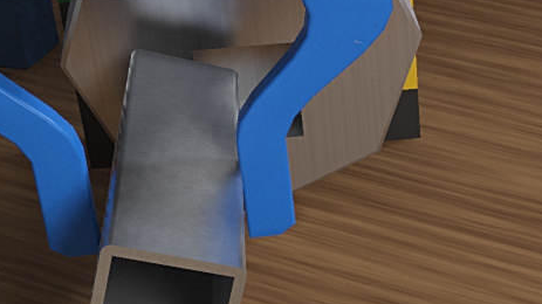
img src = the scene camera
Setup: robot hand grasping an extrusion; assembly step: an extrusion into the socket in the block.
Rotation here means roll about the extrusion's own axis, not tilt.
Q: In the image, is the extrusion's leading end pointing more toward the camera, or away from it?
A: away
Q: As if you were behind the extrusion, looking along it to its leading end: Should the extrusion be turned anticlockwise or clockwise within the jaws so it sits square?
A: anticlockwise
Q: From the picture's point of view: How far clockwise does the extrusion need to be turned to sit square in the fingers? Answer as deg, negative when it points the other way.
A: -18
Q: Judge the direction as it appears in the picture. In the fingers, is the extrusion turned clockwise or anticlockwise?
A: clockwise
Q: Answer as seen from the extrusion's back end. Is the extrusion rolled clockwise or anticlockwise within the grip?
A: clockwise
